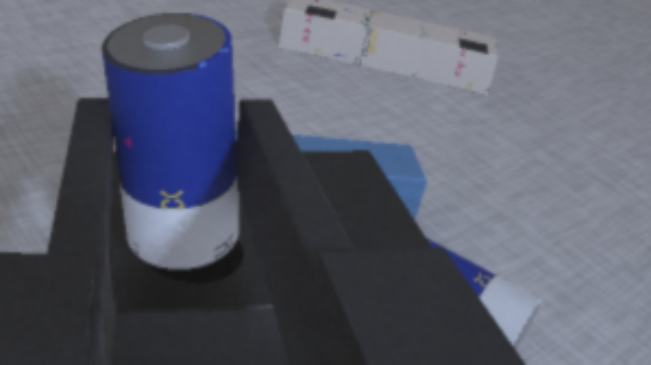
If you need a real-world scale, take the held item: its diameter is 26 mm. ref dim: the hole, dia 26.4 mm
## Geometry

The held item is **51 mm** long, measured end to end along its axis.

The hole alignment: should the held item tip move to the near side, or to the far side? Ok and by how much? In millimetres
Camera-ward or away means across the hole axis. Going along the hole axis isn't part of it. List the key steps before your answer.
Leading end at [182, 231], hole at [191, 248]
Gap along the axis ≈ 11.5 mm
Pushed straight in, it lands at [177, 268]
Its miss has a component of 22.0 px to the near side
Scale that way ≈ 2.55 px/mm
Offset = 22.0 / 2.55 = 8.6 mm
Answer: Far side, 8.6 mm
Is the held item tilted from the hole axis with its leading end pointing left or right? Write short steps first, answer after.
Leading end at [182, 231]
50 mm back along its center line: [166, 39]
If it were straight, that would be at [209, 32]
The difference has a component of 40.8 px left
At about 5.01 px/mm, that's 40.8 / 5.01 = 8.1 mm
Its back end leans asin(8.1 / 50) = 9° that way, so its leading end points right
Answer: Right
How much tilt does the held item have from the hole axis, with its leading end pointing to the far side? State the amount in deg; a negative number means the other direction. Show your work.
If it were straight, the held item would be seen about 53° from end-on
It's seen about 49° from end-on
Its back end leans 53 - 49 = 4° to the near side, so its leading end points to the far side
Answer: 4
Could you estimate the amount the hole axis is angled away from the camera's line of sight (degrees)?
52°
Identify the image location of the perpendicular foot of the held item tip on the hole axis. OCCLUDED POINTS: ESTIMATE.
[197, 211]
